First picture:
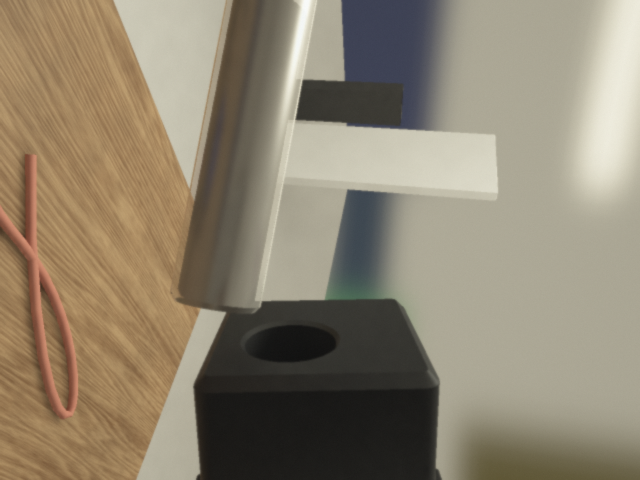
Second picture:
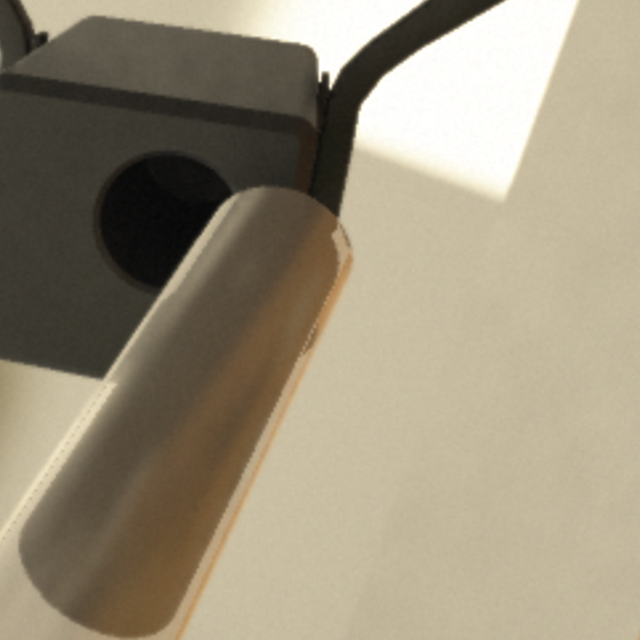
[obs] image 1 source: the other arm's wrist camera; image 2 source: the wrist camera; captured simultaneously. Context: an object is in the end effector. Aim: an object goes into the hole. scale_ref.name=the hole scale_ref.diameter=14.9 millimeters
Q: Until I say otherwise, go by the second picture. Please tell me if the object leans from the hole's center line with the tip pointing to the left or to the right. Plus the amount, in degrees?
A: 10° right
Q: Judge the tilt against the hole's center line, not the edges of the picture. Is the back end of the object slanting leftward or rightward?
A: It slants leftward.
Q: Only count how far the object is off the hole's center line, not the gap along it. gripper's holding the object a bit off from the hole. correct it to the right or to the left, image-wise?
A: to the left
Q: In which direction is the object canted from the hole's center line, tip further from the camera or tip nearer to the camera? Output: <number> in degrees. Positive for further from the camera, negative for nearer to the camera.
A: -16
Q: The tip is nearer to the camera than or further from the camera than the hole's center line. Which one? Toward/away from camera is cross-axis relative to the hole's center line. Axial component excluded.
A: nearer
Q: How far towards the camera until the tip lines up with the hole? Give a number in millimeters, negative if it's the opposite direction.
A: -2.6
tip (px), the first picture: [214, 305]
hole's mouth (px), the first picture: [290, 339]
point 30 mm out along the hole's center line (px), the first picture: [285, 153]
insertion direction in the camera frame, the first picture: [0.01, 0.97, 0.23]
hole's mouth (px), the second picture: [168, 224]
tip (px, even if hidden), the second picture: [281, 246]
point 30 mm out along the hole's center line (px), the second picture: [128, 318]
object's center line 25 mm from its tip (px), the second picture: [200, 389]
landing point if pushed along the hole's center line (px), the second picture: [283, 227]
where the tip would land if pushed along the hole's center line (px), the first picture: [217, 345]
